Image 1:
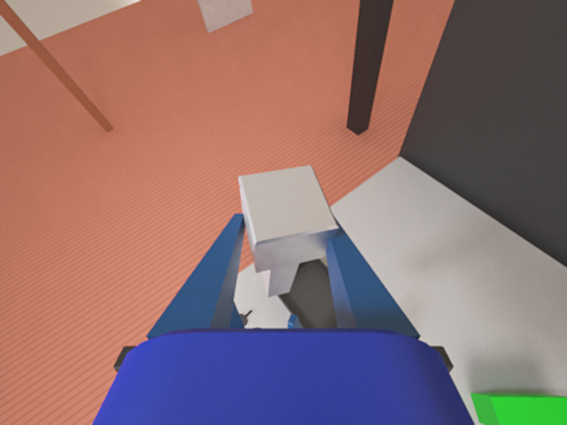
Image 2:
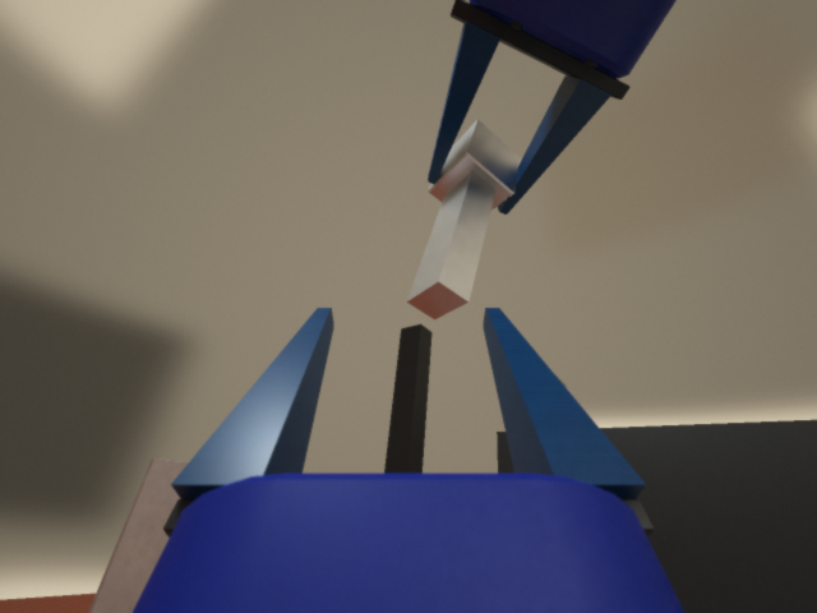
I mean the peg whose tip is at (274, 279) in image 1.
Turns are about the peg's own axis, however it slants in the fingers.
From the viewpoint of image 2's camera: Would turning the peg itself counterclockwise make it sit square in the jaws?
yes
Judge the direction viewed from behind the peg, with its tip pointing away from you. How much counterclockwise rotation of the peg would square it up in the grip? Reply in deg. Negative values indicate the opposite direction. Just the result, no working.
-15
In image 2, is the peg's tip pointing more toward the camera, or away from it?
toward
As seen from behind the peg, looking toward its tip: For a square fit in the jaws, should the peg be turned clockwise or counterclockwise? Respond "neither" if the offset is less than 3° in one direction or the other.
clockwise
